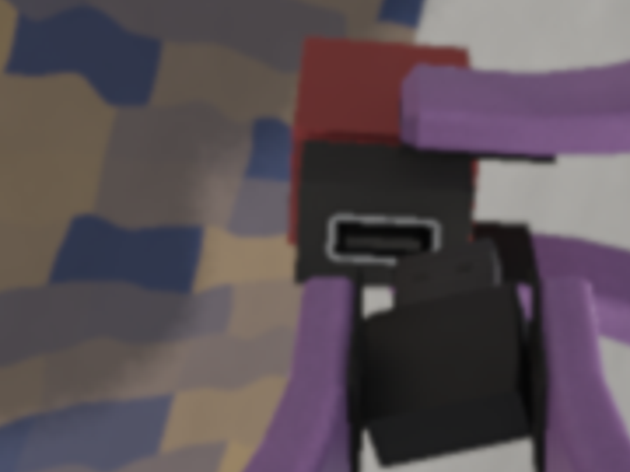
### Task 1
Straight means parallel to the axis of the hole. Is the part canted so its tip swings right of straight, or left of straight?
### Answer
Right

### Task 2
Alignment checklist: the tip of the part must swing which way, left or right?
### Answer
left

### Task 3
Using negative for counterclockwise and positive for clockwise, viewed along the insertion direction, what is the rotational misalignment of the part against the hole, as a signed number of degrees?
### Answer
-20°

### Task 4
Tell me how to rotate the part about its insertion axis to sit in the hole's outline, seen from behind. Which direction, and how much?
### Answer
Clockwise, 20 degrees

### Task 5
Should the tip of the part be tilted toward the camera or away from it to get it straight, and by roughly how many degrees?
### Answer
Away from the camera, 3°

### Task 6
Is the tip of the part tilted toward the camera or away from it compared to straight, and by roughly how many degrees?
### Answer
Toward the camera, 3°

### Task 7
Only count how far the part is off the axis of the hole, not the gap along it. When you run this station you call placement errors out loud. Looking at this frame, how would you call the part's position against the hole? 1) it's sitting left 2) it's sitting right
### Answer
2

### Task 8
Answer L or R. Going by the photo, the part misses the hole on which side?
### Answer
R

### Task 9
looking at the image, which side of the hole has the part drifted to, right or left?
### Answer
right

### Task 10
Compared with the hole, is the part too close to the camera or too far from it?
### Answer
Too close

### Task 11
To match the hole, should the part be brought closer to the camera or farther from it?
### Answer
Farther

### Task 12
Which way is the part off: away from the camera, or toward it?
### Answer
toward

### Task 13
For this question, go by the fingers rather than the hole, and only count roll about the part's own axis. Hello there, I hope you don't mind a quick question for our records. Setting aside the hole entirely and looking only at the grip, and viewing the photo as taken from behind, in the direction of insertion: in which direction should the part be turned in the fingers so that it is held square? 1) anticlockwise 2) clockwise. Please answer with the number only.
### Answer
2

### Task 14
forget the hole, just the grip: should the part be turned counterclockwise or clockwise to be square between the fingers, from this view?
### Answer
clockwise
